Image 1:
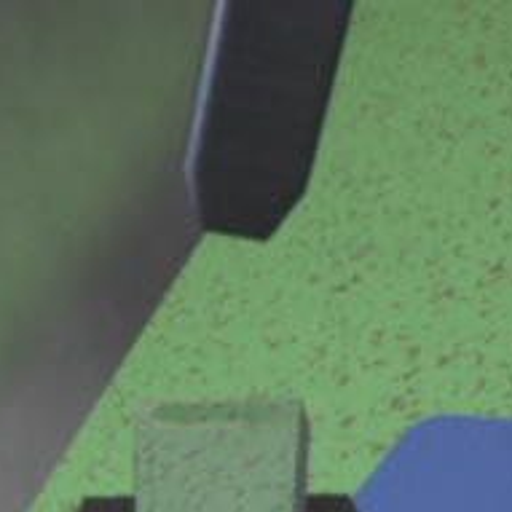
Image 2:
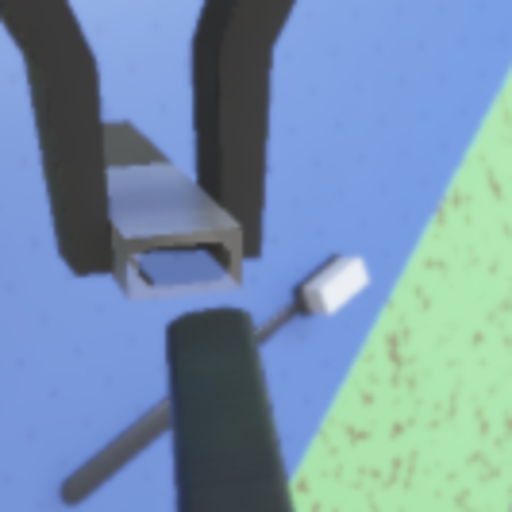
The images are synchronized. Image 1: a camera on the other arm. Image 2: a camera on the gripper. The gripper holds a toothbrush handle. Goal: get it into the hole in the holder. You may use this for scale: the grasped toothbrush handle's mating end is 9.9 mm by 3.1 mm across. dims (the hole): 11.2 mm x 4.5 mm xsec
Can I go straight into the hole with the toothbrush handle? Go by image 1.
Not yet. Tilt the toothbrush handle's tail end 11 deg left, pivoting on its leading end. Twist it 6 deg clockwise, as seen from its tail end. Shift the toothbrush handle 2.3 mm to the near side. Then slide it straight in.
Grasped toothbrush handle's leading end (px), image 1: (230, 234)
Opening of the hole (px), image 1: (220, 412)
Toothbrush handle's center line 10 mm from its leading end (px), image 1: (263, 88)
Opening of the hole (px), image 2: (184, 264)
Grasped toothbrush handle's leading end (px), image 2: (207, 317)
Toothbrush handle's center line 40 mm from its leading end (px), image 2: (226, 450)
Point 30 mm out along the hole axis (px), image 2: (251, 341)
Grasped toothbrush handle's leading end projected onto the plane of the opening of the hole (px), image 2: (181, 284)
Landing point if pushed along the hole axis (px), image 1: (225, 402)

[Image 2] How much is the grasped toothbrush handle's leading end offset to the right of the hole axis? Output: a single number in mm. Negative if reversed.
-0.5

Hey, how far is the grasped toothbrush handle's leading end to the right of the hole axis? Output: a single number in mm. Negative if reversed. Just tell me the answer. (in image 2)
-0.5
